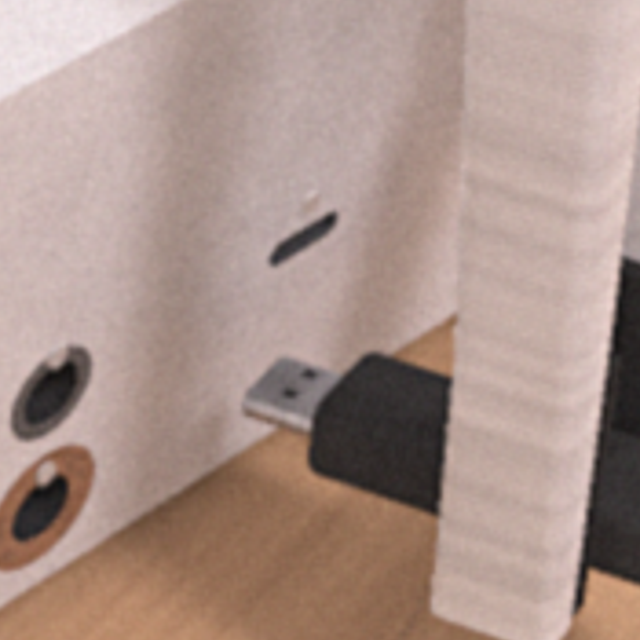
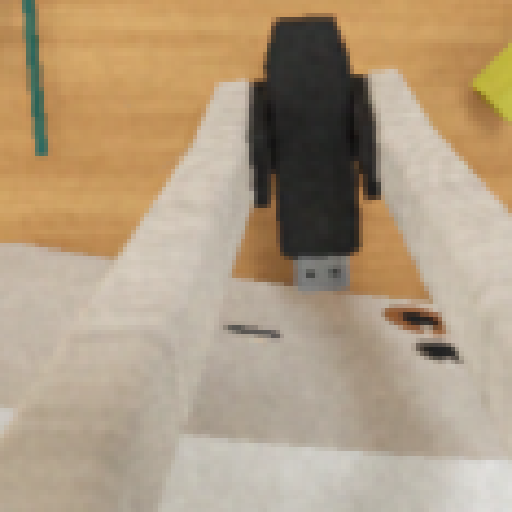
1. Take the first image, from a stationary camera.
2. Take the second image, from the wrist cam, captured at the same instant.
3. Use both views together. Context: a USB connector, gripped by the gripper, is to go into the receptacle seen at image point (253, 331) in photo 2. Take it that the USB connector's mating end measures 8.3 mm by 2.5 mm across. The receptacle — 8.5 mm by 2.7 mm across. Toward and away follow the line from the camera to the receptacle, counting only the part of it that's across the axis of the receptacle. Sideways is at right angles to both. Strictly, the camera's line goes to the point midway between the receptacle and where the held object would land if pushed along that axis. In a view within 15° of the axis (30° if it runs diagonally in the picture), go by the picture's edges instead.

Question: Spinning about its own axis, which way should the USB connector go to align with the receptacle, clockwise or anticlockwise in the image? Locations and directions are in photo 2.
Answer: It should go anticlockwise.
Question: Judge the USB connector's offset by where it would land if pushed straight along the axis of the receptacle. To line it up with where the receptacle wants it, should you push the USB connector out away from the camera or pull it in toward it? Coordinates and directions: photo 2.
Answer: Pull in
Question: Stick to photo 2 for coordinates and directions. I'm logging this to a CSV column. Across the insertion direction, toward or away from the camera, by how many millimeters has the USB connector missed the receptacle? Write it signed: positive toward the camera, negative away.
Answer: -8
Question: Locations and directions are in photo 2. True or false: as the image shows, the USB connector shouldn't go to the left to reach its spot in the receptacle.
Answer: False
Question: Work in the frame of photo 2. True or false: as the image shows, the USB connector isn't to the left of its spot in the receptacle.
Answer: True
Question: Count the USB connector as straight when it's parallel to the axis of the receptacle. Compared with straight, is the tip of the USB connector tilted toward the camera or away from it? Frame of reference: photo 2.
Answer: The tip is tilted 10° away from the camera.
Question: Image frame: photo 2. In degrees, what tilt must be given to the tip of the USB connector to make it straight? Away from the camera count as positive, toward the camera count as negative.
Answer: -10°
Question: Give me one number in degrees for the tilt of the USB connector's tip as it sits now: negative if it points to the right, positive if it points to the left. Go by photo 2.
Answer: -15°
